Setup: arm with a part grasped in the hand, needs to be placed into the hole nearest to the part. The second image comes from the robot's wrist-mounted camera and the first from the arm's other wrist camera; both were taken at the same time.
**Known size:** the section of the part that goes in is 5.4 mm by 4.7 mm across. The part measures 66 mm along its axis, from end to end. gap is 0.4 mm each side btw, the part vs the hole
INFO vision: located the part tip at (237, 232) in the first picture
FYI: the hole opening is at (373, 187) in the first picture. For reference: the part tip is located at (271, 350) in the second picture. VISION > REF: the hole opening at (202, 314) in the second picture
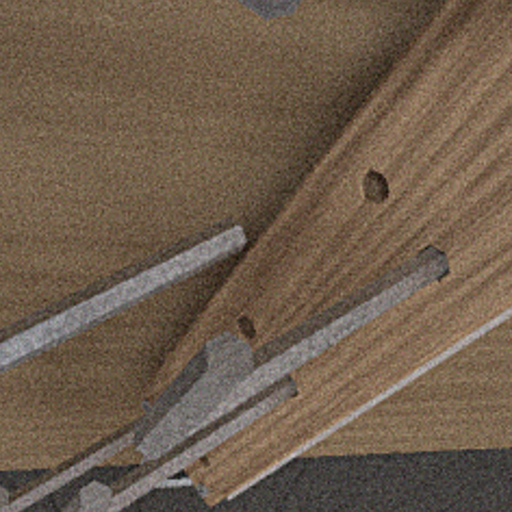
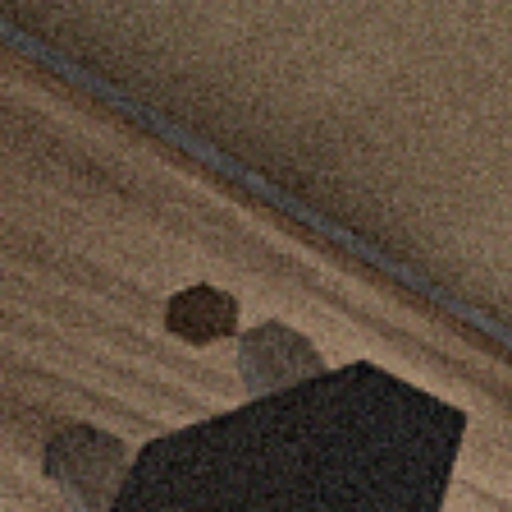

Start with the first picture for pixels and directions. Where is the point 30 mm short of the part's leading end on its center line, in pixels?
(59, 321)
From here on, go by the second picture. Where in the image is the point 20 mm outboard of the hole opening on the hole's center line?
(264, 390)
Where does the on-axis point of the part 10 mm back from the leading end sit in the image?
(289, 380)
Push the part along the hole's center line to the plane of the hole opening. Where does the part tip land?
(188, 254)
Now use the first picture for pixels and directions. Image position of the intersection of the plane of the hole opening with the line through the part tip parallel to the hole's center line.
(346, 183)
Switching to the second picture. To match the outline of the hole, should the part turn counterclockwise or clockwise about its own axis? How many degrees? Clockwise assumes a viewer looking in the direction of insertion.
clockwise, 1 deg
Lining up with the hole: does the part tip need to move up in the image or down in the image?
down
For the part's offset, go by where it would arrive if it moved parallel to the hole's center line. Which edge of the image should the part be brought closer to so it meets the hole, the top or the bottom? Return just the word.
bottom
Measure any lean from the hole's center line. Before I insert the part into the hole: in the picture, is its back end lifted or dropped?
Lifted
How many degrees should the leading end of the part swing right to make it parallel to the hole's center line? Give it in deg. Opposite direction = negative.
-6
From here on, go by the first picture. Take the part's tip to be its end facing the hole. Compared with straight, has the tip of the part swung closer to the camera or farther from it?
closer
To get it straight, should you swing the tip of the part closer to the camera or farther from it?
farther
